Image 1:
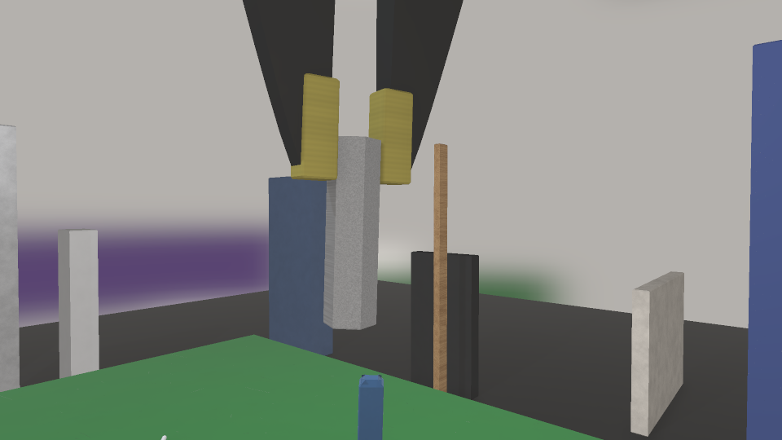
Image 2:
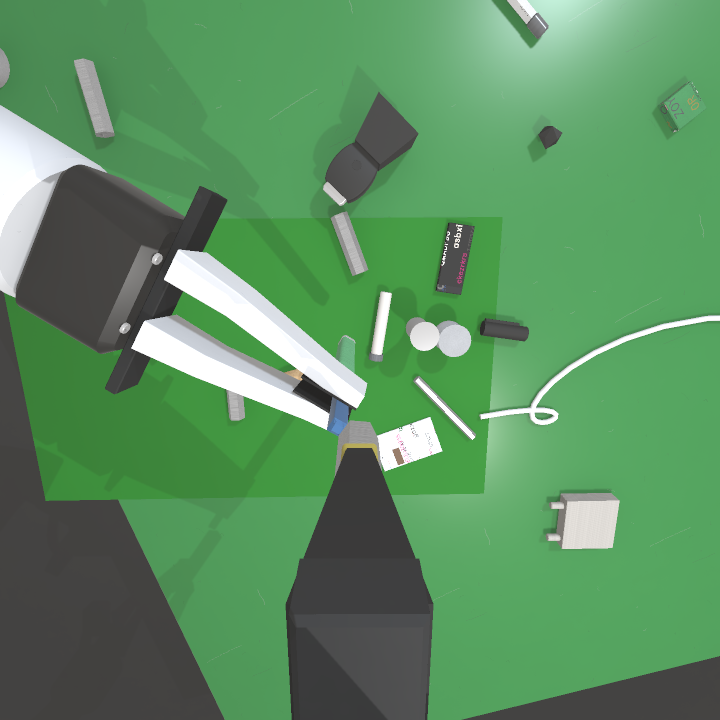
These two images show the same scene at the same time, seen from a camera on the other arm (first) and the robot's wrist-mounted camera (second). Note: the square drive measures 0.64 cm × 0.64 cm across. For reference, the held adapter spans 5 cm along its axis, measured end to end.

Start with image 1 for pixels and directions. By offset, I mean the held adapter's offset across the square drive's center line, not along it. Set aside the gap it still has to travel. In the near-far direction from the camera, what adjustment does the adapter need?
Move it nearer the camera.

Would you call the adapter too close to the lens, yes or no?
No

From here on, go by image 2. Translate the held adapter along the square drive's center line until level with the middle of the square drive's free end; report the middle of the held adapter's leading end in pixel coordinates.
[358, 423]

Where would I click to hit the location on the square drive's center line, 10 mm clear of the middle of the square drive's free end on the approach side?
[335, 439]

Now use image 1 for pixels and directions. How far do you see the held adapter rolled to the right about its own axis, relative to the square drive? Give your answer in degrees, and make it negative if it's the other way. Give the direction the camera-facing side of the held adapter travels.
+25.7

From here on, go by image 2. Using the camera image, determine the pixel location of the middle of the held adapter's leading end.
[358, 436]

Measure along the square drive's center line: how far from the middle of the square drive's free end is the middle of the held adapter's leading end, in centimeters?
1.24 cm

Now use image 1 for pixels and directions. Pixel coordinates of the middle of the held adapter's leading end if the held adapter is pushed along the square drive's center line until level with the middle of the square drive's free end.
[348, 369]

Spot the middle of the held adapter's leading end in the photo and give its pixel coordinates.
[349, 324]

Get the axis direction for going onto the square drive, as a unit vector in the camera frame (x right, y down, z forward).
[-0.03, 1.00, 0.01]

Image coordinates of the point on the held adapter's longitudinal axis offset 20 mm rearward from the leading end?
[351, 250]

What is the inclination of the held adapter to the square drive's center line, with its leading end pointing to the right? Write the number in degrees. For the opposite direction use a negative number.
0.0

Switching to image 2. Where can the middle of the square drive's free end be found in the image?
[337, 428]

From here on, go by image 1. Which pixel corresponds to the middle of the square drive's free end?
[371, 377]
